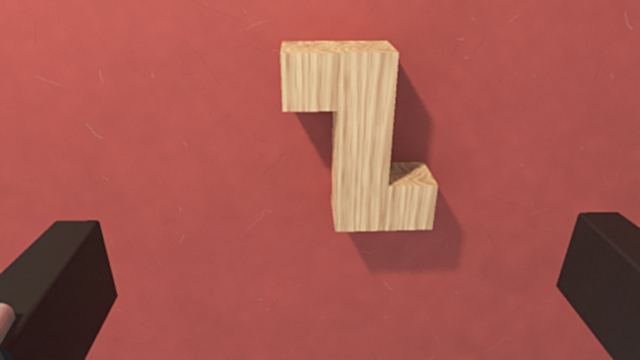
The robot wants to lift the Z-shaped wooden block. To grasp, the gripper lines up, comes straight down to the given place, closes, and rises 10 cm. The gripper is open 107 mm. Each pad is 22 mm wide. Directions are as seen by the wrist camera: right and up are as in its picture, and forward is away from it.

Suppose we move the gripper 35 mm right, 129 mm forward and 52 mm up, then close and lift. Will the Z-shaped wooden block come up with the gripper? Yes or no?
No
